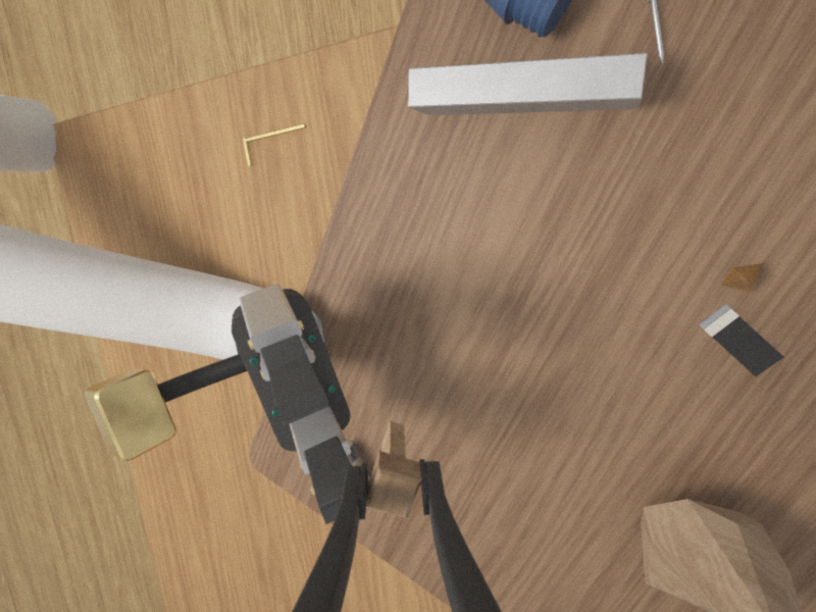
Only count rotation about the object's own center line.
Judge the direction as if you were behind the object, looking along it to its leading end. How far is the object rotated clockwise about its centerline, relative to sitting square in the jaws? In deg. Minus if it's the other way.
+22

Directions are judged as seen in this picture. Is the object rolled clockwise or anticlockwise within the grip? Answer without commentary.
Clockwise

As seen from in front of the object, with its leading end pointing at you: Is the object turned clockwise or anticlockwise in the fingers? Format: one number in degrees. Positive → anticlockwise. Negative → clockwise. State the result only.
+22

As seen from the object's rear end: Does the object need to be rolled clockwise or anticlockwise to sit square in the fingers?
Anticlockwise

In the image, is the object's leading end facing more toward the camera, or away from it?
Away
